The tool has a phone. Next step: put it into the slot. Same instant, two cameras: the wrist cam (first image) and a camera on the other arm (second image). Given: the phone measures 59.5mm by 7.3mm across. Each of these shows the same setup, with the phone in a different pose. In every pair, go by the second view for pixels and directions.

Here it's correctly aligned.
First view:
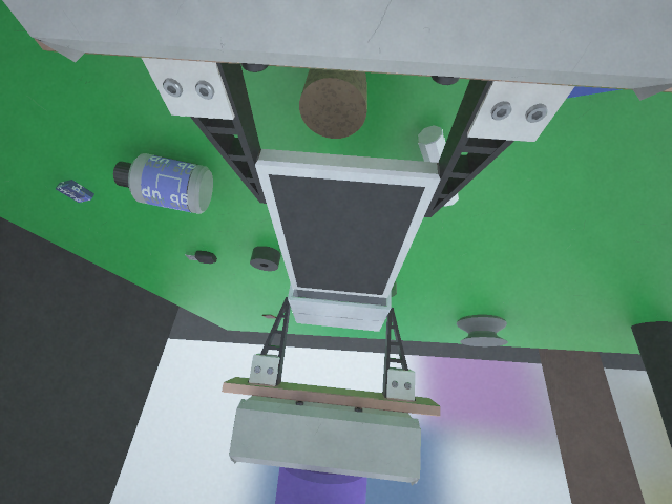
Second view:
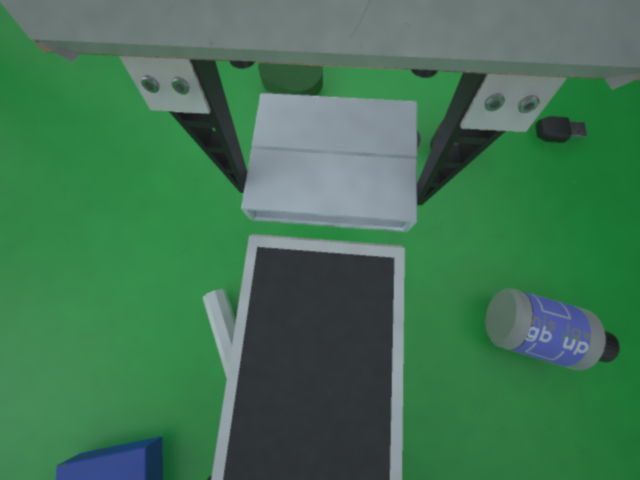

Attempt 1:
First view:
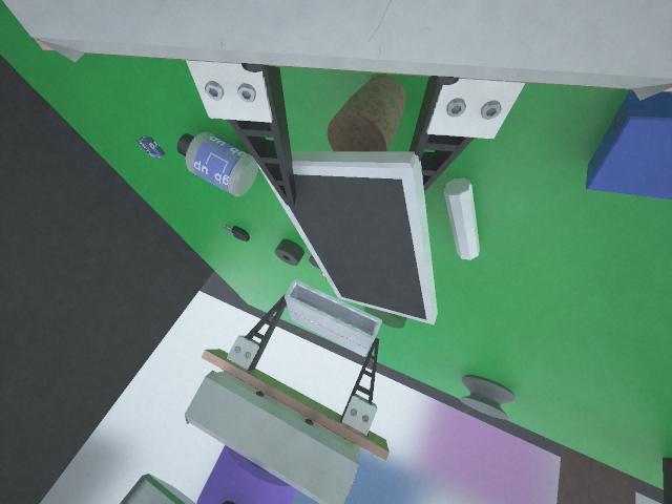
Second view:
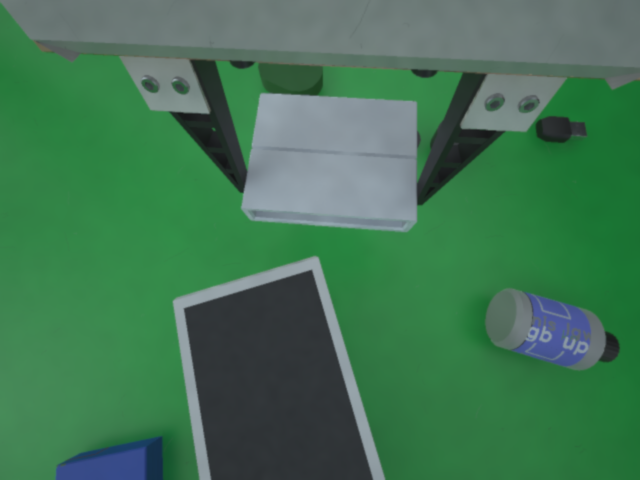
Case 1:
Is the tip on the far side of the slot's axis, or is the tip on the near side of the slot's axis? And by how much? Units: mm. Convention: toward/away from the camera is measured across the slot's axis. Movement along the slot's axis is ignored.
12 mm to the far side
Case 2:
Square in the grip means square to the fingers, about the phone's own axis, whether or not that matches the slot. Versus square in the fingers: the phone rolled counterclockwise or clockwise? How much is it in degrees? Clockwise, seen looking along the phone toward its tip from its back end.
20 degrees clockwise
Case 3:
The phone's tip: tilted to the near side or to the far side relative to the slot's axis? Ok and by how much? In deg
4 degrees to the far side
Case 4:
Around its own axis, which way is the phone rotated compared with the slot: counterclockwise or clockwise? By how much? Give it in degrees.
1 degree counterclockwise

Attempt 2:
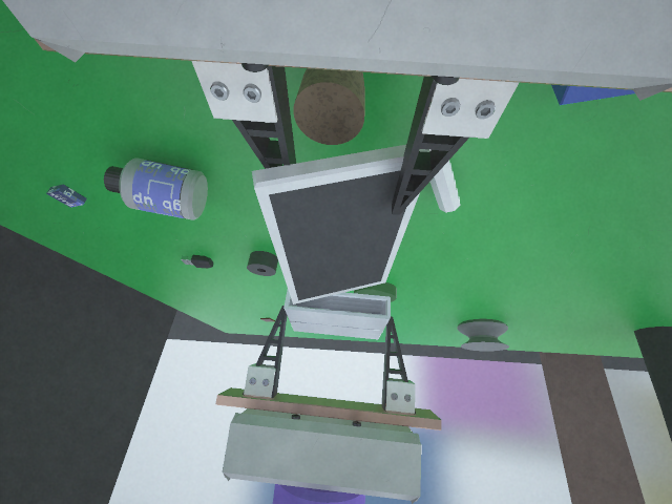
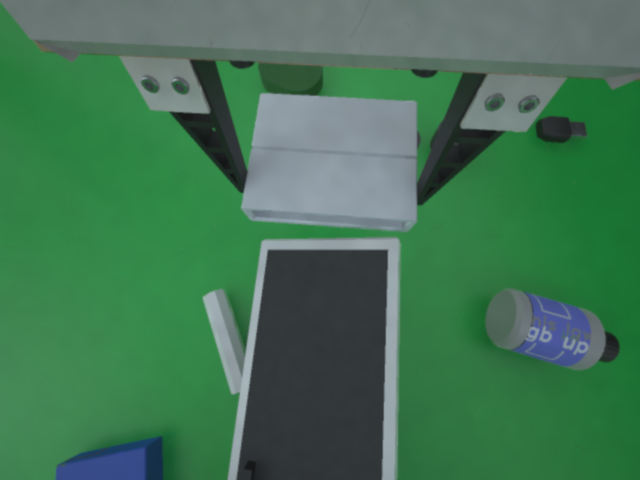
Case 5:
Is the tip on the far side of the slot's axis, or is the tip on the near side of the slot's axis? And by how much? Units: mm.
7 mm to the far side
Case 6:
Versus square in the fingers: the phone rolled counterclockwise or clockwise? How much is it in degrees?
20 degrees counterclockwise
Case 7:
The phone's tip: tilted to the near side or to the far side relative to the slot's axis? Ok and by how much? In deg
0 degrees
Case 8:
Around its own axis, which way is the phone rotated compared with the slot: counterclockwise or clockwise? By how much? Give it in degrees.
20 degrees counterclockwise

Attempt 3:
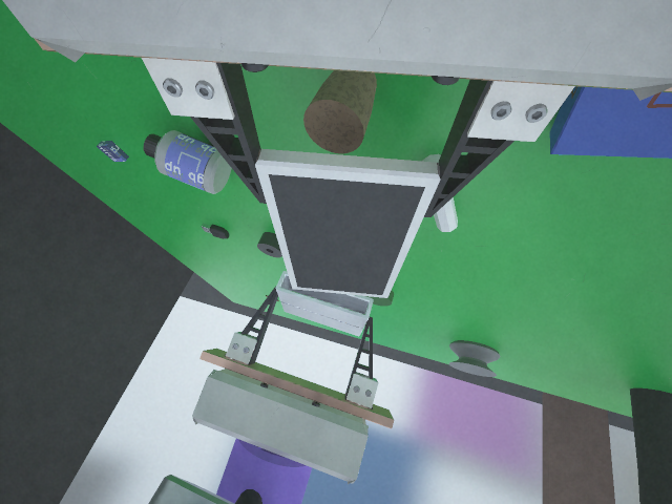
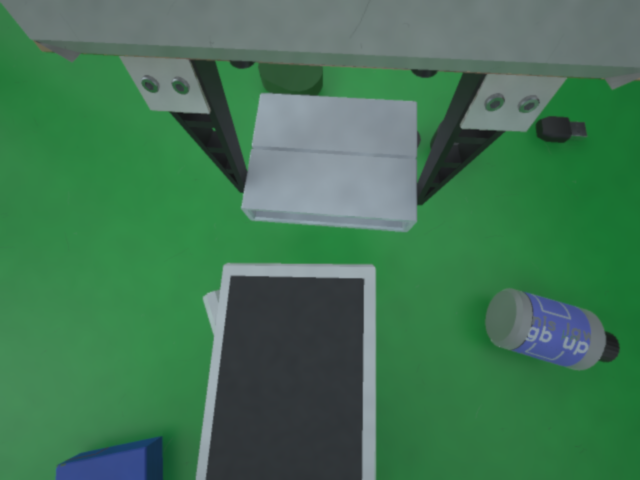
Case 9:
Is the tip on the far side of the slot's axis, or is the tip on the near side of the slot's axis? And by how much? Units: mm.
1 mm to the far side
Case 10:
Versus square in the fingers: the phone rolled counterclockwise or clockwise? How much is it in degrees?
0 degrees
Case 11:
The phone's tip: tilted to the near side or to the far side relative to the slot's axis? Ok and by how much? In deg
1 degree to the near side
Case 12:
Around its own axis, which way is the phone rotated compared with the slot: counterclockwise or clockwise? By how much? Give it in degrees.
12 degrees counterclockwise
